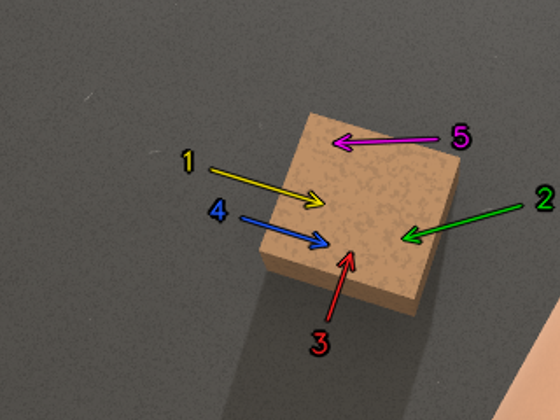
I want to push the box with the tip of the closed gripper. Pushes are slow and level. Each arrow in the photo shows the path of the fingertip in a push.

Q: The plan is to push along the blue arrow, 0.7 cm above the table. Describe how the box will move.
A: It slides, and turns counterclockwise by about 10° (seen from above).

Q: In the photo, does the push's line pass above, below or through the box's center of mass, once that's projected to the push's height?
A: Below it

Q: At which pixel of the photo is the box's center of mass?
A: [362, 214]
